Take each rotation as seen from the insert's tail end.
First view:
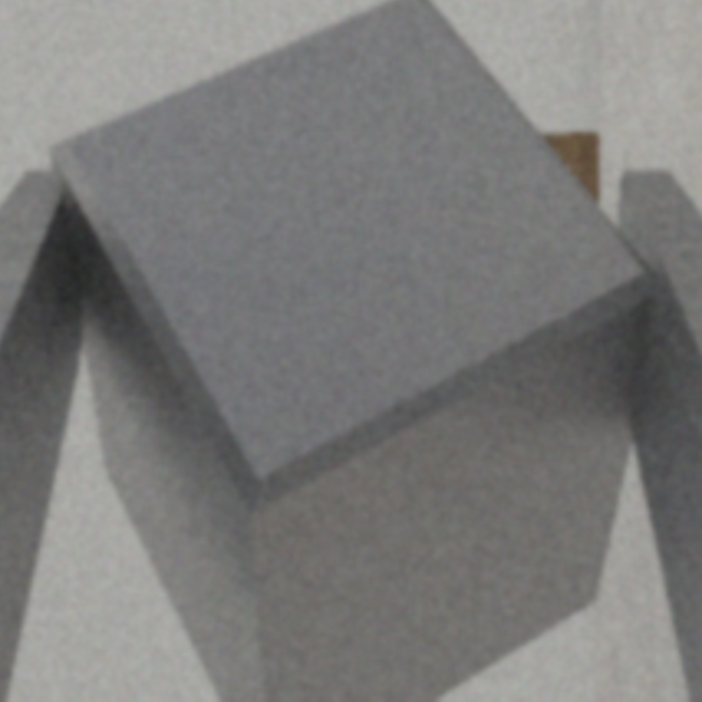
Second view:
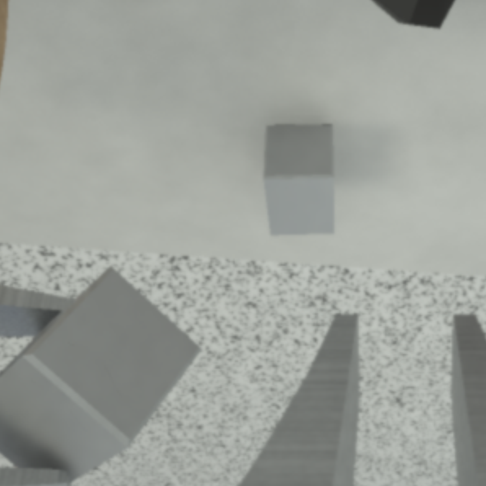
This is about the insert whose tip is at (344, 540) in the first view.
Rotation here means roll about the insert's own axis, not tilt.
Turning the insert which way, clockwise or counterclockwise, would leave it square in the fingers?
Clockwise
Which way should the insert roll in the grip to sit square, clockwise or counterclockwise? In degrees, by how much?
30° clockwise
